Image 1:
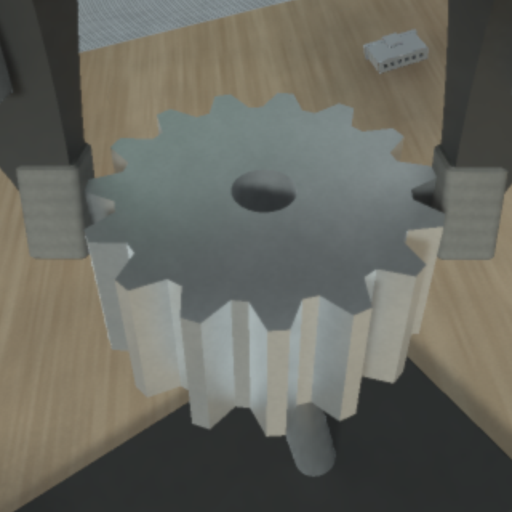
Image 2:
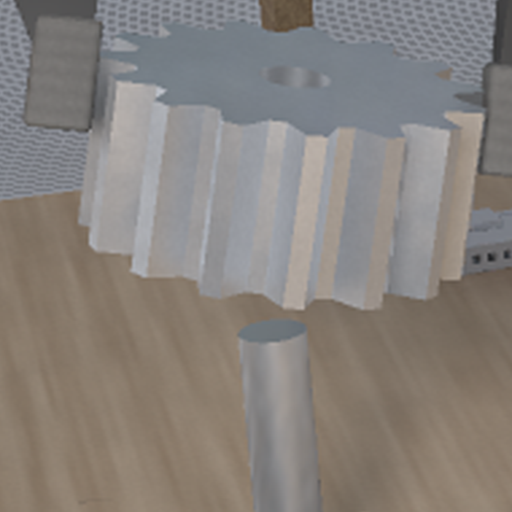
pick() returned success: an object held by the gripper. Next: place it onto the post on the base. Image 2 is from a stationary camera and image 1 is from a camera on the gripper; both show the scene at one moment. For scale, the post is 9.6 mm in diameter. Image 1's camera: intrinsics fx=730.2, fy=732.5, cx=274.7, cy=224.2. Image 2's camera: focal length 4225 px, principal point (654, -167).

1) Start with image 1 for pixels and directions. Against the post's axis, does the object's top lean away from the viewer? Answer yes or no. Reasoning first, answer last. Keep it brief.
If it were straight, the object would be seen about 44° from end-on
It's seen about 41° from end-on
Its top leans 44 - 41 = 3° toward the viewer, so its lower end points away from the viewer
=> No

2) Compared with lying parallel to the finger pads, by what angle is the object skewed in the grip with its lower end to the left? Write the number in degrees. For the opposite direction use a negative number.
0

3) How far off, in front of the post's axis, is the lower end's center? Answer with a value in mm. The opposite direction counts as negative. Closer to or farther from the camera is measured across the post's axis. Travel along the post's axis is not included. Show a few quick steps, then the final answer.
Image 1: lower end at (263, 297), post at (274, 329)
Image 2: lower end at (271, 242), post at (272, 331)
Let g be the gap along the axis, d the offset away from image 1's camera, and s the offset to the right in image 1
s ≈ -0.1 mm
In image 1 it looks 5.7 mm out along the axis: 0.66 g + 0.76 d = 5.7
In image 2 it looks 12.0 mm out along the axis: 0.94 g + 0.32 d + 0.08 s = 12.0
Solving: g = 14.5 mm, d = -5.1 mm
=> 5.1

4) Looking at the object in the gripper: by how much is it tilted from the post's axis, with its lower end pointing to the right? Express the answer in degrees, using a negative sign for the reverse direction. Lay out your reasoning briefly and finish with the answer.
Lower end at (263, 297)
20 mm back along its center line: (264, 209)
If it were straight, that would be at (236, 210)
The difference has a component of 26.8 px to the right
At about 6.55 px/mm, that's 26.8 / 6.55 = 4.1 mm
Its top leans asin(4.1 / 20) = 12° that way, so its lower end points to the left
=> -12
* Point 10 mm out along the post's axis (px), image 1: (263, 294)
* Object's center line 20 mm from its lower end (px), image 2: (291, 104)
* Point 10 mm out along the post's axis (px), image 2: (266, 262)
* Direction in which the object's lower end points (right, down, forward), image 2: [-0.15, 0.97, 0.21]
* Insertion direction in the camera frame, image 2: [0.06, 0.97, 0.23]
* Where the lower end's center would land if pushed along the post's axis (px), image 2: (280, 341)
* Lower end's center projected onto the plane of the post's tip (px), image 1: (280, 348)
